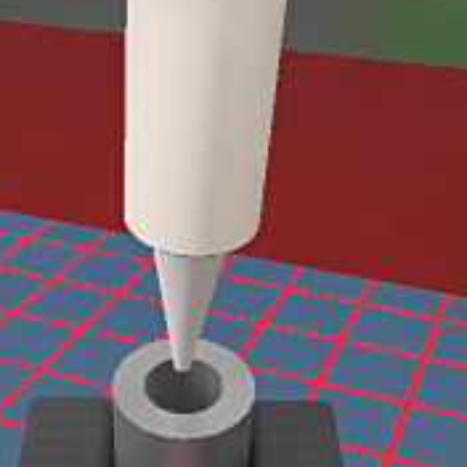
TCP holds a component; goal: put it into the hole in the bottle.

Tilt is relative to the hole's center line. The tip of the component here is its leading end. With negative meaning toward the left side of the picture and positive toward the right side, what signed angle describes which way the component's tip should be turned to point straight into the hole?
+2°

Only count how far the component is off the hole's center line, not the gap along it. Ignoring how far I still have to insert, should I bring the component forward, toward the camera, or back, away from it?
I should bring it forward.
